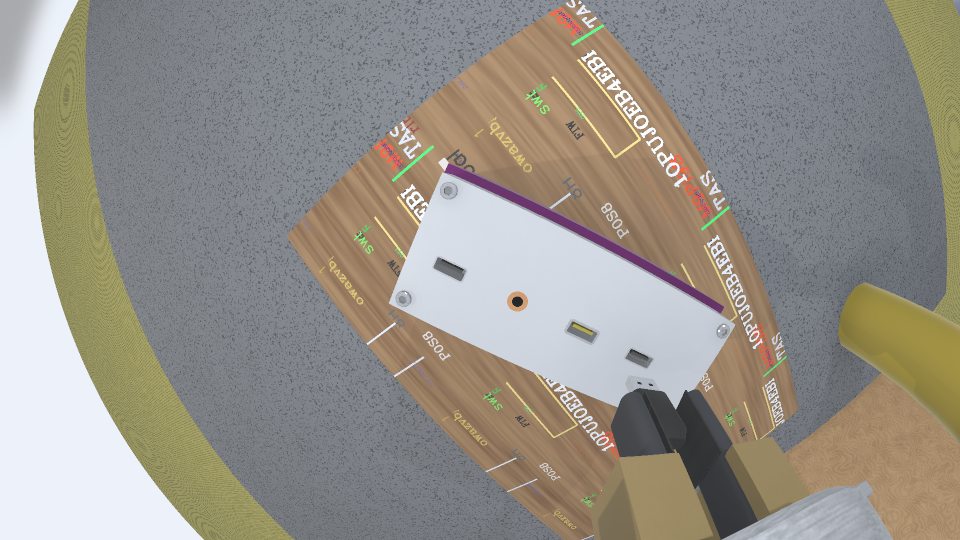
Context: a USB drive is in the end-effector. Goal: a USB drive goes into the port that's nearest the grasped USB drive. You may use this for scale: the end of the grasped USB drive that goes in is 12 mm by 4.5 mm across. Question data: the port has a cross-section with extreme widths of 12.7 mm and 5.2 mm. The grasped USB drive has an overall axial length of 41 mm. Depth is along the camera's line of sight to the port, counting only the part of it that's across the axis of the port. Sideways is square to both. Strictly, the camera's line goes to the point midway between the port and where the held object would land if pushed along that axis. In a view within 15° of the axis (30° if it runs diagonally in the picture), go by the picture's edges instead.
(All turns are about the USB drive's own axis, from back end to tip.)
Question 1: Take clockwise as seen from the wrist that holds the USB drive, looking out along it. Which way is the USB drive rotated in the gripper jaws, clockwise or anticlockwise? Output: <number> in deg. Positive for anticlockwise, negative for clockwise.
-7
